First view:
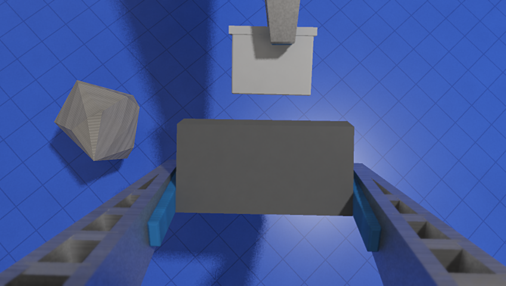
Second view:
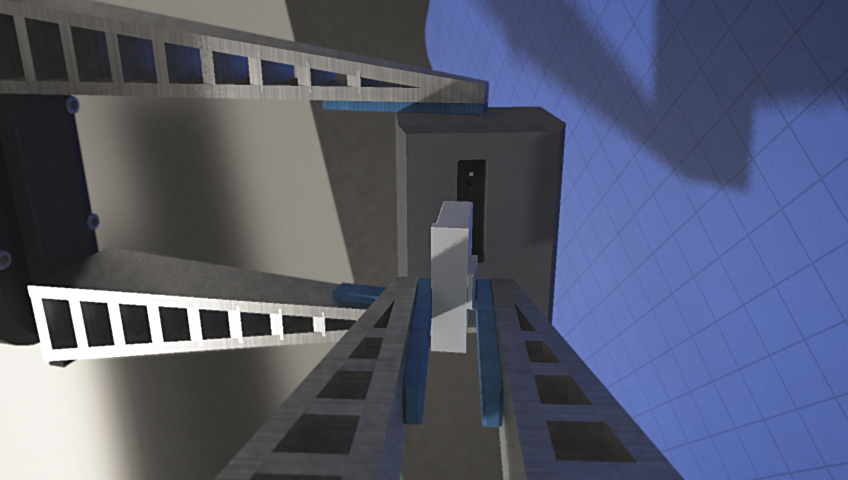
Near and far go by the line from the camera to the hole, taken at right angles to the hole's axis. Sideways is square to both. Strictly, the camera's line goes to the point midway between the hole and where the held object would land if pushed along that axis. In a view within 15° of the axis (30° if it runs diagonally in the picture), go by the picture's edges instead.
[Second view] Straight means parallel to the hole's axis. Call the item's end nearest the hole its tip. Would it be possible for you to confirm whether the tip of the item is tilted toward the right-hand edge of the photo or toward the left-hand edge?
It is tilted toward the right-hand edge.
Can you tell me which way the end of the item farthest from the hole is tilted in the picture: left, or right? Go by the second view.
Left
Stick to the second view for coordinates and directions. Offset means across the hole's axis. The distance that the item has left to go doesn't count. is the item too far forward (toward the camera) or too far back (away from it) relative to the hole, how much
too far back, 4 mm
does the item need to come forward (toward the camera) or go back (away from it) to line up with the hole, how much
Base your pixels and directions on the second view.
forward, 4 mm
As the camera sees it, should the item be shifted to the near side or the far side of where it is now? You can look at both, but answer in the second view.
the near side
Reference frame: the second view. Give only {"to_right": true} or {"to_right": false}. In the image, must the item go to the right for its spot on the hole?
{"to_right": true}
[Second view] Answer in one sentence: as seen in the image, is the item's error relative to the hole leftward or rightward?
Its error is leftward.
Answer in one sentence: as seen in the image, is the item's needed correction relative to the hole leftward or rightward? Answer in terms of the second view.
Its needed correction is rightward.
